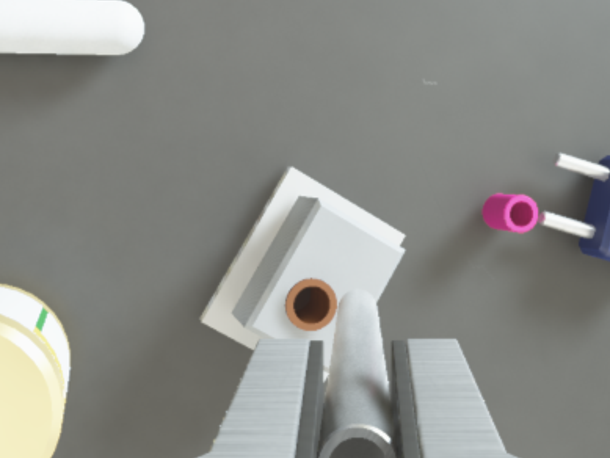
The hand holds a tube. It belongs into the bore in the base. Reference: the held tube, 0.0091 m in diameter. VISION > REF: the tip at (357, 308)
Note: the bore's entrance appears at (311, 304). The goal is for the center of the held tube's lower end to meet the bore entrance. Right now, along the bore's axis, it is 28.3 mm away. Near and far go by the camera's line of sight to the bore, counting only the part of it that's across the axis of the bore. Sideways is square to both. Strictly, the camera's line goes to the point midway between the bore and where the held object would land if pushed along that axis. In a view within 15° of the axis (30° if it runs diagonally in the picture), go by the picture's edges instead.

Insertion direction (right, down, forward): [-0.27, 0.00, 0.96]
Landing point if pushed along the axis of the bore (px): (328, 293)
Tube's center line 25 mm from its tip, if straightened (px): (390, 326)
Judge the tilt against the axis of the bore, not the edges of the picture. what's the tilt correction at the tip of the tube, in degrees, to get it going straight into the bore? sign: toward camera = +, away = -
+13.8°
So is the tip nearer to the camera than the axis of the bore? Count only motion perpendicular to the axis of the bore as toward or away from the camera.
No
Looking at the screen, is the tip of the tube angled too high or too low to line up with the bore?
Too high
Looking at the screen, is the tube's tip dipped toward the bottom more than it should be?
No
